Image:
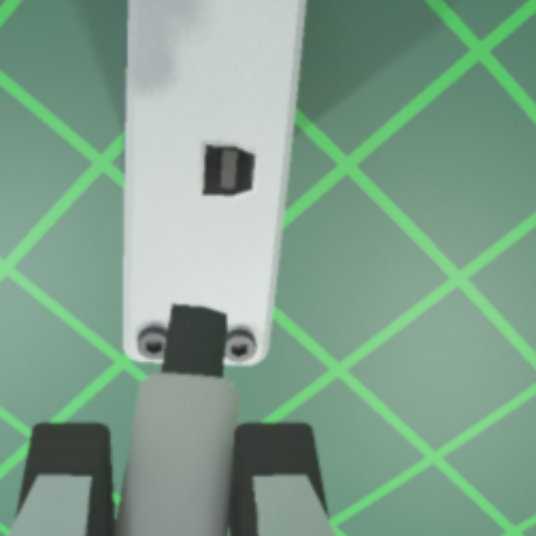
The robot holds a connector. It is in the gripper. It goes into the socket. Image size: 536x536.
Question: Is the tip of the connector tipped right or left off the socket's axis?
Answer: Right
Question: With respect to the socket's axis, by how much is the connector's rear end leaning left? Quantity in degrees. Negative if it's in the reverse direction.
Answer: 9
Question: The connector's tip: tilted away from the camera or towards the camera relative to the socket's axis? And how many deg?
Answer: Towards, 17°
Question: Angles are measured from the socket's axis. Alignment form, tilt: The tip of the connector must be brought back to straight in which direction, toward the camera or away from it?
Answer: The tip must be brought back 17° away from the camera.
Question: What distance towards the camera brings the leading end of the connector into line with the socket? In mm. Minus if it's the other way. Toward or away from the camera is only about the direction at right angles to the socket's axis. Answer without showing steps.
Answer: 8.1
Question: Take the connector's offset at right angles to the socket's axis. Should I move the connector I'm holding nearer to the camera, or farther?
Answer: I should move it nearer.
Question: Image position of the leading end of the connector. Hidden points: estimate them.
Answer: (199,323)
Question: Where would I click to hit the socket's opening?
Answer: (229,171)
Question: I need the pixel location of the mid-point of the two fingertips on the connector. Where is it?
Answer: (172,477)
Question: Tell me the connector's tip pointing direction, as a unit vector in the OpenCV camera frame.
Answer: [0.12, -0.81, 0.57]
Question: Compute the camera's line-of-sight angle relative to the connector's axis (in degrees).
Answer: 51°
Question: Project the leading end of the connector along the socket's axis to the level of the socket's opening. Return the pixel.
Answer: (195,220)
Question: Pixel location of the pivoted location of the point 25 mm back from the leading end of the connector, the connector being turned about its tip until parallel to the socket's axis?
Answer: (205,448)
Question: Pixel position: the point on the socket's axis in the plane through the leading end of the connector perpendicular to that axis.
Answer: (242,266)
